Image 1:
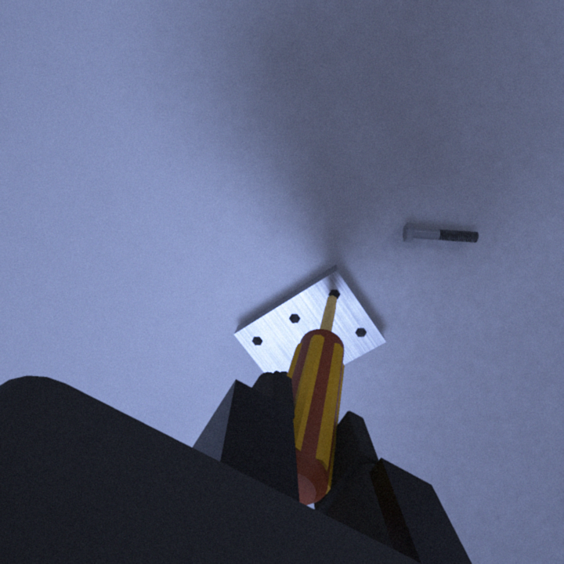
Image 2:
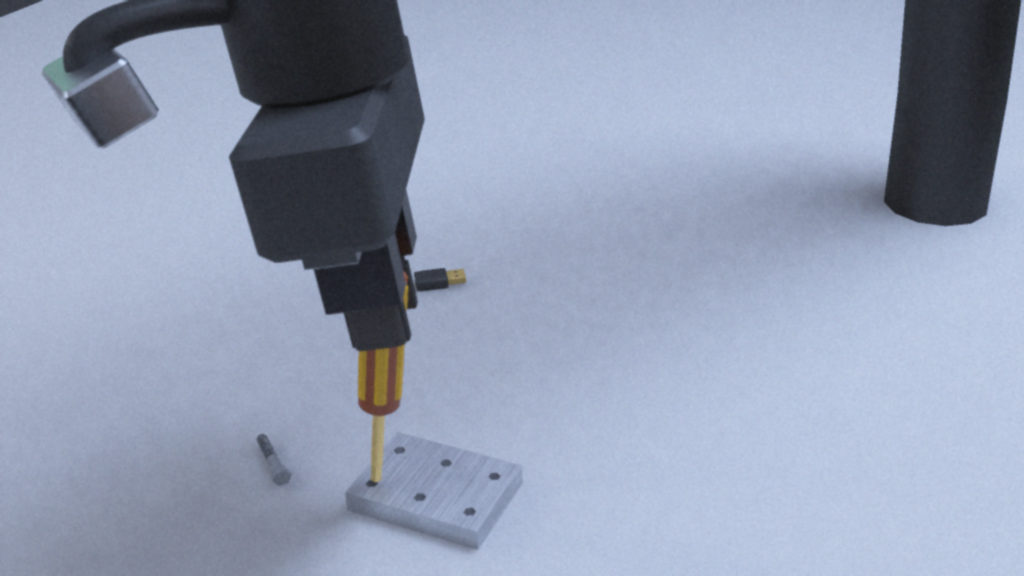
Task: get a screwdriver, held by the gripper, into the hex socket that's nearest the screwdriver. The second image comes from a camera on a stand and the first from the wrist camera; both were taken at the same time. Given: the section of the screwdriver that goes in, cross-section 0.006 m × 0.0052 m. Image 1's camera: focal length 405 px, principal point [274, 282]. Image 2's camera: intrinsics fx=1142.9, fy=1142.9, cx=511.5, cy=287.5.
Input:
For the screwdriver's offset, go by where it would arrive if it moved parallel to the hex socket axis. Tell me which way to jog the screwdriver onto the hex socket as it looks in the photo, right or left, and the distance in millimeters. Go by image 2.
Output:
Left, 2 millimeters
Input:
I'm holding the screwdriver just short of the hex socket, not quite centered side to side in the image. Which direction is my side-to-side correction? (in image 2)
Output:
Leftward.
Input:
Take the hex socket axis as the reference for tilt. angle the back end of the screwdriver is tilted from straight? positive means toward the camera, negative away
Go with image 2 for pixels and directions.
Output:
+5°
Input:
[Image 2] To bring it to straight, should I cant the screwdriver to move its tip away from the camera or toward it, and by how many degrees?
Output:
Tip toward the camera, 5°
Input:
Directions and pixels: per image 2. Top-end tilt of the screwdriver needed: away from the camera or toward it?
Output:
The top end needs tilting 5° away from the camera.
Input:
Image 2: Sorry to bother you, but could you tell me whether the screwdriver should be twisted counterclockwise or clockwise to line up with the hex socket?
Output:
Clockwise
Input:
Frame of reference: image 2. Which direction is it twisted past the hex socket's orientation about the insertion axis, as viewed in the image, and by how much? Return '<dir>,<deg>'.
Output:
counterclockwise,24
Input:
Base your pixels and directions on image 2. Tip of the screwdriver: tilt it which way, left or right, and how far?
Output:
7° to the right
